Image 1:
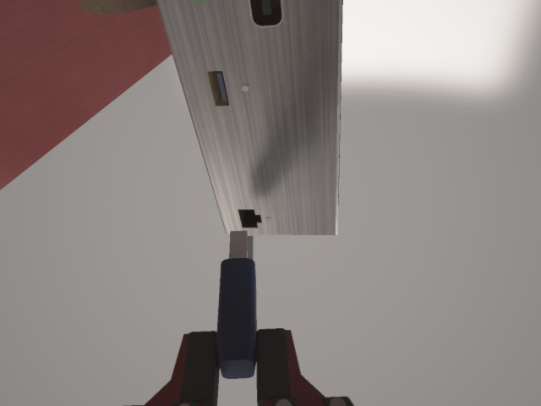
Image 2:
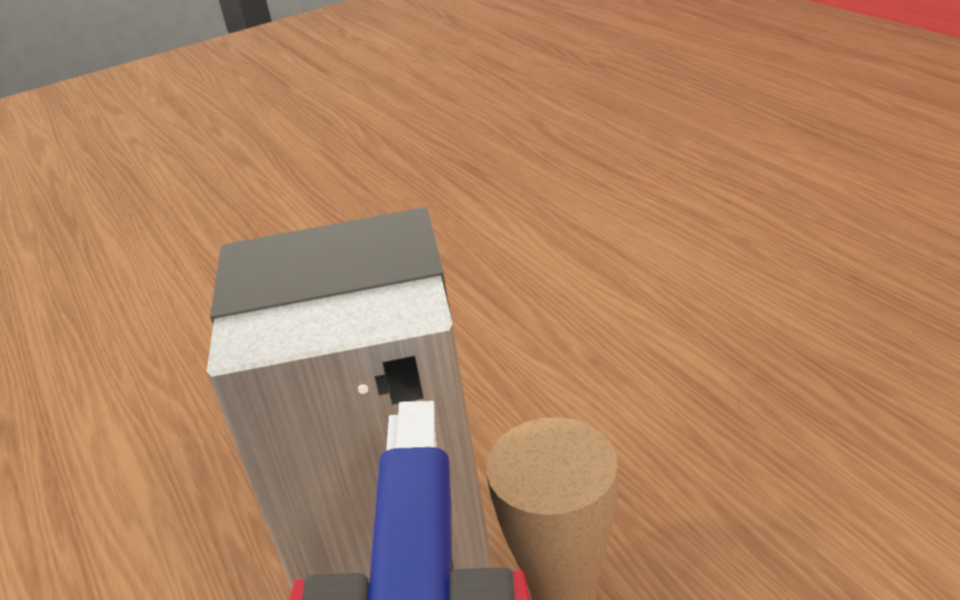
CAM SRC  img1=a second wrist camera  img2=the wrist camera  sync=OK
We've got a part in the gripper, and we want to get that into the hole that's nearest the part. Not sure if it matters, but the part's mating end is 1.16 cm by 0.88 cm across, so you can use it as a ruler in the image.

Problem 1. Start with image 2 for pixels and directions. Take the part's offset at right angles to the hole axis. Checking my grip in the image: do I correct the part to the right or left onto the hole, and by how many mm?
Left, 2 mm
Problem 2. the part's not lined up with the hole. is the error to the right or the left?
to the right
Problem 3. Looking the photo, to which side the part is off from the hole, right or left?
Right
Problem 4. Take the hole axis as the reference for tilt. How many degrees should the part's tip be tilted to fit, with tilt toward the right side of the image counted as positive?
-7.7°
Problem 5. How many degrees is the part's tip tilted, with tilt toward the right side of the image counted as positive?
7.7°
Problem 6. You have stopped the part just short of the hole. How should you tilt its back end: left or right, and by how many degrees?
Right, 7.7°
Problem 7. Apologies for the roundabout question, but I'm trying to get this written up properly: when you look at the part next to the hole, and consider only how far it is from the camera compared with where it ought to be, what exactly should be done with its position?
Move it closer to the camera
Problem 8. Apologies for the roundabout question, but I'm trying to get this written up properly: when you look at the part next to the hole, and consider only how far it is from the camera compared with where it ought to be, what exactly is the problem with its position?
It's too far from the camera
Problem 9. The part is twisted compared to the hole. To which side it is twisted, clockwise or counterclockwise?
Clockwise
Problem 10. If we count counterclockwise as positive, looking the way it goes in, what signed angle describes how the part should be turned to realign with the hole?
5.5°
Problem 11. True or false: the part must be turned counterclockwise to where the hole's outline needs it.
True
